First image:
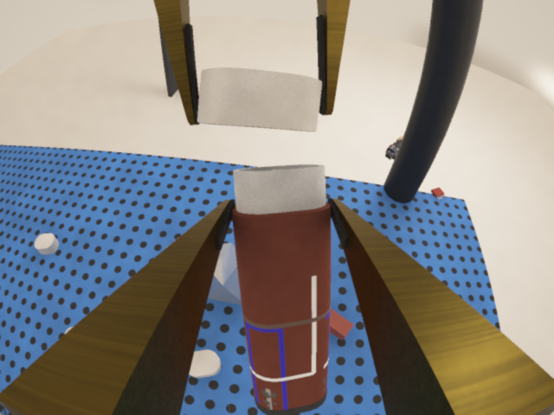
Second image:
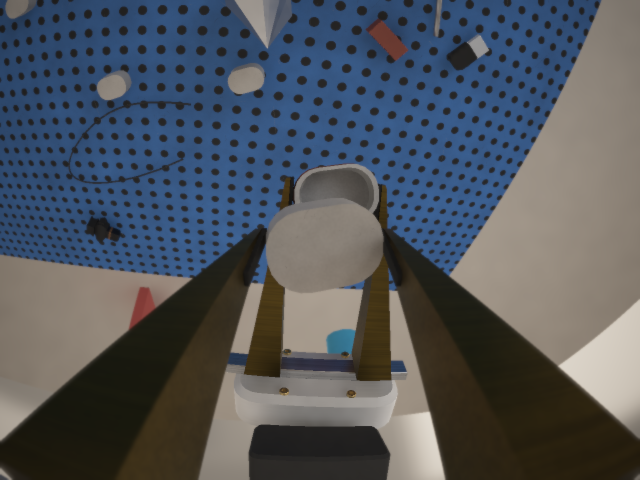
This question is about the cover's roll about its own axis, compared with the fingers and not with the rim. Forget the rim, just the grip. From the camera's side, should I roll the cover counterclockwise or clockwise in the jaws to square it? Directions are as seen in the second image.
clockwise

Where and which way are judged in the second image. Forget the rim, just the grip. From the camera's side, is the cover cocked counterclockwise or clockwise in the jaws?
counterclockwise

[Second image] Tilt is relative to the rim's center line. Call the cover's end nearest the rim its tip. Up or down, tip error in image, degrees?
Up 7°

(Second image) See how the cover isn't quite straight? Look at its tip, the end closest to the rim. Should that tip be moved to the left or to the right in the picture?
Right

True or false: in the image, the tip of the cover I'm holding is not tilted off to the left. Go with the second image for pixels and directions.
False

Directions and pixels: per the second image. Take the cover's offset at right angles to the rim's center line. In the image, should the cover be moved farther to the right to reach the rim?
Yes

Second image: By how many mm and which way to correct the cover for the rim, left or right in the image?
6.9 mm right

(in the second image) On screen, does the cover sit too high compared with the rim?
No

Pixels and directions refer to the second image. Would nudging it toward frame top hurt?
No
